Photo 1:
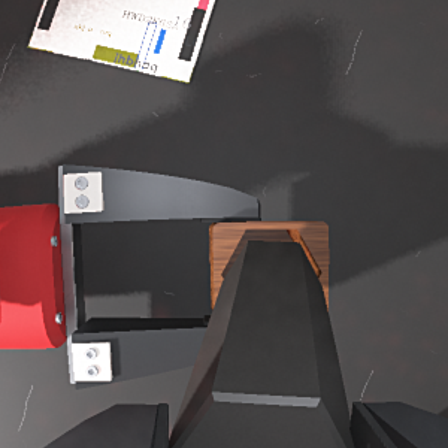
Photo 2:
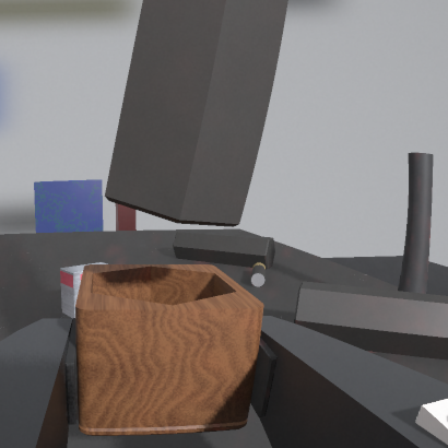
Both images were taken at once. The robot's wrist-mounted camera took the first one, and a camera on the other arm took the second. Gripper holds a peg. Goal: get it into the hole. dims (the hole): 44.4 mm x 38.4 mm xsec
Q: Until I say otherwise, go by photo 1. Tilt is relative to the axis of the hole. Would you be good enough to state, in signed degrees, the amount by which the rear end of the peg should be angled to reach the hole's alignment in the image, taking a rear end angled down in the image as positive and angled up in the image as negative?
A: -11°
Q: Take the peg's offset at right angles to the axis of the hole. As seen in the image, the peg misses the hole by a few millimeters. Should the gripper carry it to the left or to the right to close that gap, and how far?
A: To the right, 3.3 mm
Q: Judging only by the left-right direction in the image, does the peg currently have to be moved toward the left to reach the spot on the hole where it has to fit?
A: No
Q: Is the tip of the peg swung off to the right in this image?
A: Yes.
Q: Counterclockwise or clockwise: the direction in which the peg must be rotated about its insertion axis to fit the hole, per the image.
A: counterclockwise
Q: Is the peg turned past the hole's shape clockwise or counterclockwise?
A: clockwise
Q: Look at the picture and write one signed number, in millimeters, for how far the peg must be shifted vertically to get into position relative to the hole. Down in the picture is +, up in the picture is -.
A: -1.5 mm
